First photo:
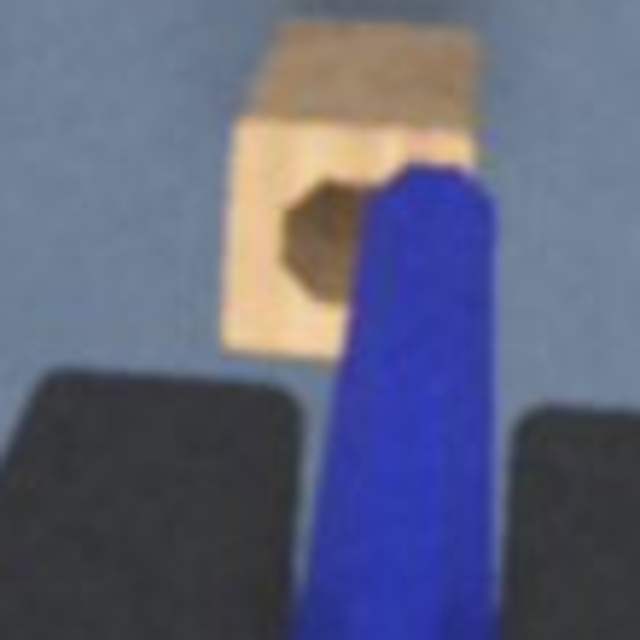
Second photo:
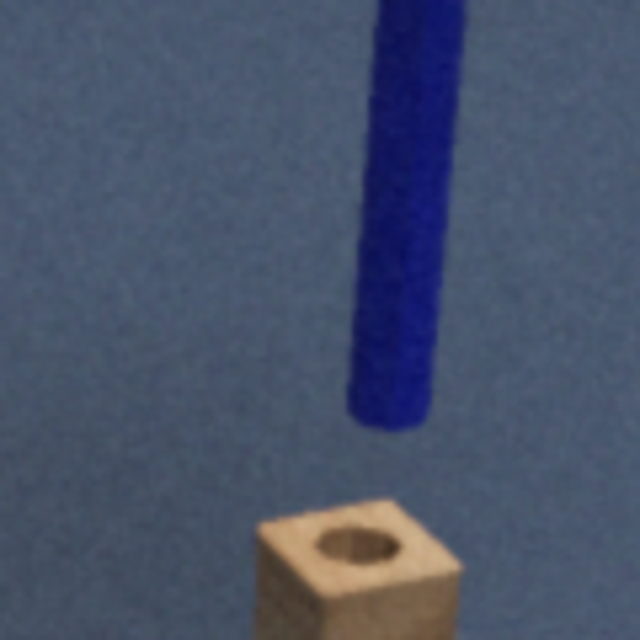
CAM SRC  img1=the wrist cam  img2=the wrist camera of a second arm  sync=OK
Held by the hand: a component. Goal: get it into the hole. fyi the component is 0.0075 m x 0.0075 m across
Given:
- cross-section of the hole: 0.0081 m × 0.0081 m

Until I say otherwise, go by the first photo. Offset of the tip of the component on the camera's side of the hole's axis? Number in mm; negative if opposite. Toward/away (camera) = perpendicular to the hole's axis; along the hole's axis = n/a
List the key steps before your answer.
The first photo: tip at (429, 224), hole at (345, 244)
The second photo: tip at (387, 413), hole at (358, 543)
Let g be the gap along the axis, d the offset away from the first photo's camera, and s the offset to the right in the first photo
s ≈ 4.8 mm
In the first photo it looks -2.1 mm out along the axis: 0.29 g + 0.95 d - 0.05 s = -2.1
In the second photo it looks 12.7 mm out along the axis: 0.88 g - 0.43 d + 0.2 s = 12.7
Solving: g = 10.8 mm, d = -5.2 mm
So: 5.2
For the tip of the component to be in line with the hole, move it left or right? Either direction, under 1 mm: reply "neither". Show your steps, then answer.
Tip at (429, 224), hole at (345, 244)
Gap along the axis ≈ 10.8 mm
Pushed straight in, it lands at (434, 174)
Its miss has a component of 76.7 px right
Scale that way ≈ 16.14 px/mm
Offset = 76.7 / 16.14 = 4.8 mm
So: left
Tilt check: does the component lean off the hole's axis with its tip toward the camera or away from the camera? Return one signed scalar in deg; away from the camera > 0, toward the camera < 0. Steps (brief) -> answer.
If it were straight, the component would be seen about 16° from end-on
It's seen about 18° from end-on
Its tail end leans 18 - 16 = 2° away from the camera, so its tip points toward the camera
So: -2
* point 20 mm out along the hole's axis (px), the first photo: (324, 351)
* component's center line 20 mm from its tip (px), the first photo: (418, 351)
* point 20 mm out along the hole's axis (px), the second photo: (369, 352)
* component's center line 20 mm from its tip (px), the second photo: (403, 220)
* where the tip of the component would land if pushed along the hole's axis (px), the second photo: (381, 513)
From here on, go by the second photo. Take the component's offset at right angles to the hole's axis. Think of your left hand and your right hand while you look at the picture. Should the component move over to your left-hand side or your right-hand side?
It should move over to the left-hand side.
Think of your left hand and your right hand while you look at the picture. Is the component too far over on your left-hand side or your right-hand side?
It's too far over on the right-hand side.
